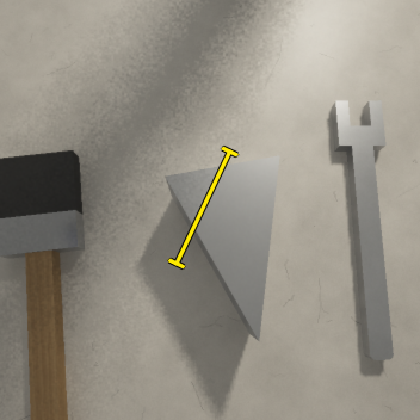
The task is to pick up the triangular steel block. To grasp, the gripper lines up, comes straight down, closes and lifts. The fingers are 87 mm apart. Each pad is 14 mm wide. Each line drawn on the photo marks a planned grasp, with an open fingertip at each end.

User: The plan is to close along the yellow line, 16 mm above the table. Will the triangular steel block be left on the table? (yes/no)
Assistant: yes
